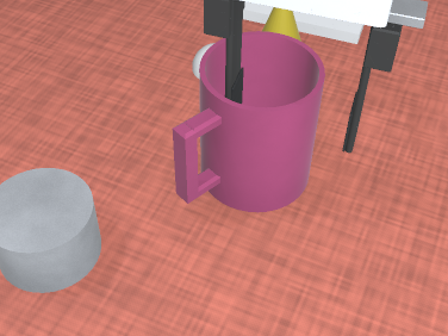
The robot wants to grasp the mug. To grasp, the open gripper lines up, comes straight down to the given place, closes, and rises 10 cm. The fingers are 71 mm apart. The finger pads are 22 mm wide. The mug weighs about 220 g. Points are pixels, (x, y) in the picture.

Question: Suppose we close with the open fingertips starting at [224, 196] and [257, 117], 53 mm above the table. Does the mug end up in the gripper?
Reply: Yes
